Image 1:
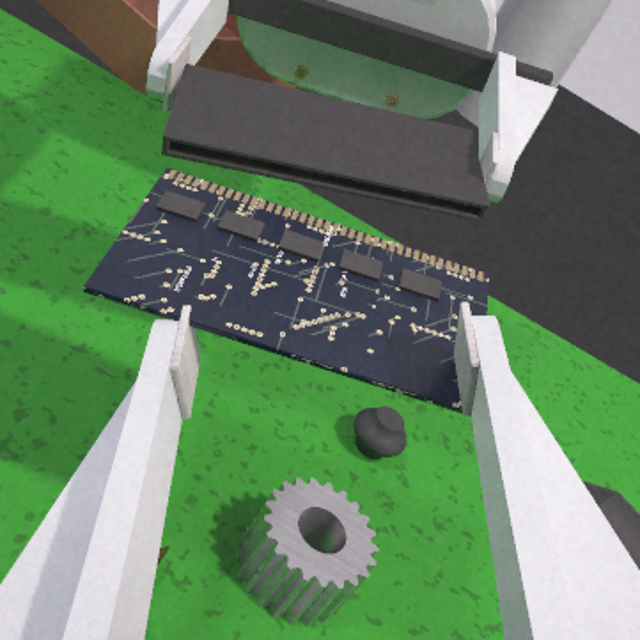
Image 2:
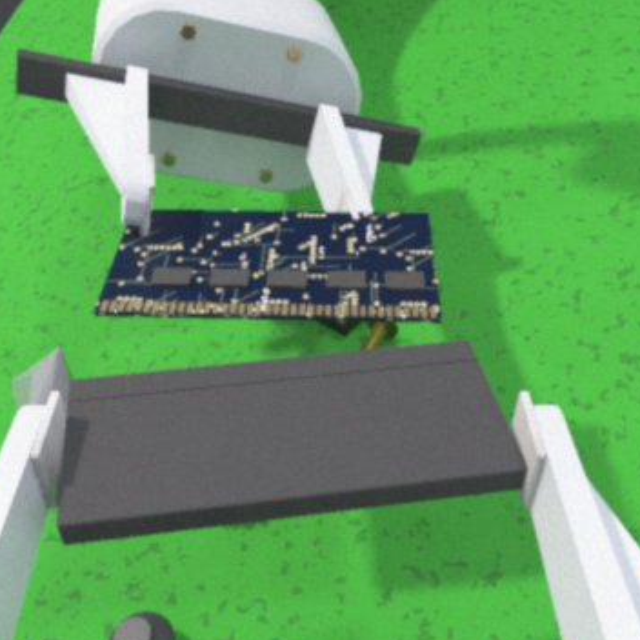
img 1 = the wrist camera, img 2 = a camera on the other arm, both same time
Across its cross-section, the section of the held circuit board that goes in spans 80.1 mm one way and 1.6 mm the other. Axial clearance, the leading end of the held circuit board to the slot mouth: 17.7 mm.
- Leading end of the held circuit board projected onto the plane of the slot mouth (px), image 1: (329, 180)
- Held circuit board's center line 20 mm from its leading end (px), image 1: (311, 274)
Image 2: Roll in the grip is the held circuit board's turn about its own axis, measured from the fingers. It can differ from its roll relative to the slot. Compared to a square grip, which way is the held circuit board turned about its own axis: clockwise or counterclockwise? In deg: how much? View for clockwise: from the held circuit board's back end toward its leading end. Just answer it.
16° clockwise
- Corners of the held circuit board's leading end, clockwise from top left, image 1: (174, 169), (482, 271), (479, 275), (173, 175)
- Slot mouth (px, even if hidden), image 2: (274, 368)
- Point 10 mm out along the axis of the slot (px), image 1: (330, 204)
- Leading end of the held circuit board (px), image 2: (266, 317)
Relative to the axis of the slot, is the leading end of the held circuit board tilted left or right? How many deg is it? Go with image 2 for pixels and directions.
11° left
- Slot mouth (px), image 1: (330, 181)
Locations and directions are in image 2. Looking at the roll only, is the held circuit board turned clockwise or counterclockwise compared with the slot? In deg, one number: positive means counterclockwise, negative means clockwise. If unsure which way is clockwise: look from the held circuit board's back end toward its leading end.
0
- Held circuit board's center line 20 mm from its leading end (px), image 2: (273, 267)
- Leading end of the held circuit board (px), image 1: (328, 223)
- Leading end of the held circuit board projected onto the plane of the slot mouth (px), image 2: (276, 368)
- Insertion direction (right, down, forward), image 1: [-0.01, -0.69, 0.73]
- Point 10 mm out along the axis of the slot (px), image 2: (269, 338)
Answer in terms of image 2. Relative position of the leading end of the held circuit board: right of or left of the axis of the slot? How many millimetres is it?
0 mm
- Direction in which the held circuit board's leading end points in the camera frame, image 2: [-0.04, 0.70, -0.72]
